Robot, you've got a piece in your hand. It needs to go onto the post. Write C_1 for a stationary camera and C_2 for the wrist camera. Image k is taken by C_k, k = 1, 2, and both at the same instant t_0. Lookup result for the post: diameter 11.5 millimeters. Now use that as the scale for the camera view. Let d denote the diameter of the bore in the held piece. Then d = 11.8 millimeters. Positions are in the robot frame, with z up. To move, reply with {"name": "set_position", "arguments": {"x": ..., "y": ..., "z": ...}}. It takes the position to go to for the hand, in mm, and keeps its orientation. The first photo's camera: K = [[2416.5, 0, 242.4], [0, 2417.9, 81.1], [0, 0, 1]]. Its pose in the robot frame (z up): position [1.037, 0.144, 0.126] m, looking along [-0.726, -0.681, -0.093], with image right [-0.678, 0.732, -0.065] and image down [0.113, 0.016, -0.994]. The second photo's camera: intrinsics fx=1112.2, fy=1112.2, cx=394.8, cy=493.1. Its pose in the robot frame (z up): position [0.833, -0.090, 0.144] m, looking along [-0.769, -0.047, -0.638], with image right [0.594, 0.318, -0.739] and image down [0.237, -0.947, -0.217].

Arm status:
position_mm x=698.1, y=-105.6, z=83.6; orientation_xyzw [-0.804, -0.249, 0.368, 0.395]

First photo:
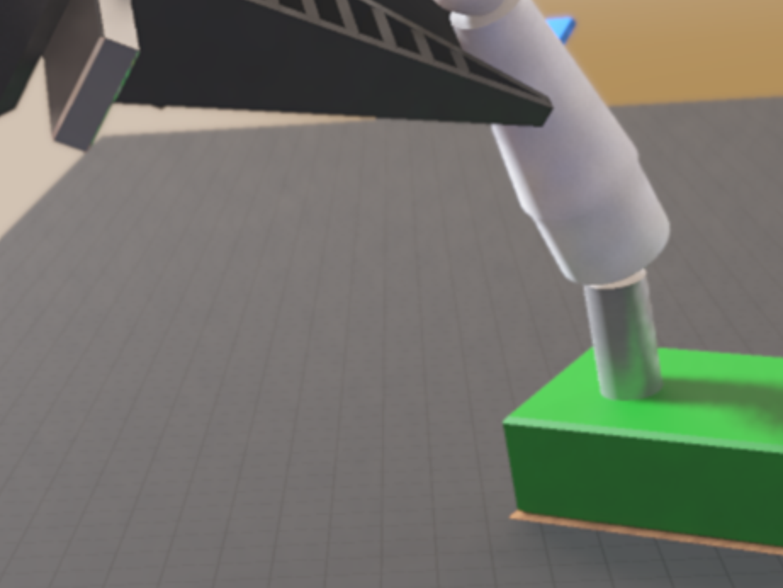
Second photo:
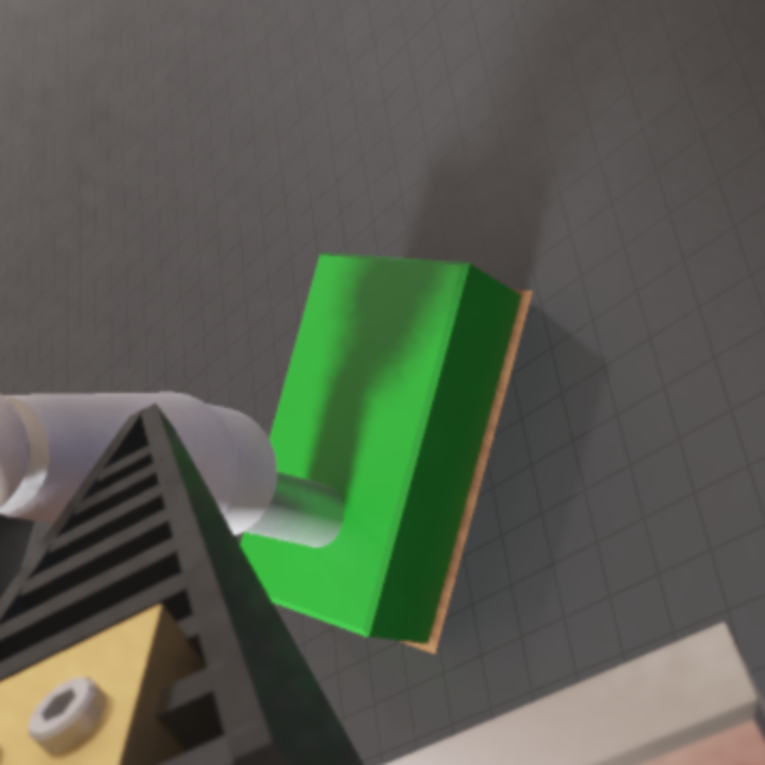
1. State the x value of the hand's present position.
698.1
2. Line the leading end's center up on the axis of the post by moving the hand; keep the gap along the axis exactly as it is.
{"name": "set_position", "arguments": {"x": 695.9, "y": -108.5, "z": 84.1}}
